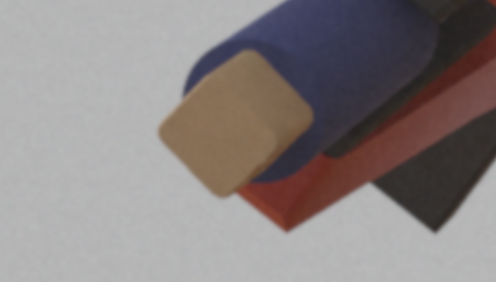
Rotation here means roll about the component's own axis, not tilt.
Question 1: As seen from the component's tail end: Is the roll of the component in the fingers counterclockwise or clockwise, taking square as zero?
Counterclockwise
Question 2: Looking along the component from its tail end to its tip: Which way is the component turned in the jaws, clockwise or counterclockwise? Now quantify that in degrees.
9 degrees counterclockwise
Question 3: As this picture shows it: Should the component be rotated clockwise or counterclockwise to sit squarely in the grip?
Counterclockwise
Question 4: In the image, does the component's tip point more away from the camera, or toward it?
Toward
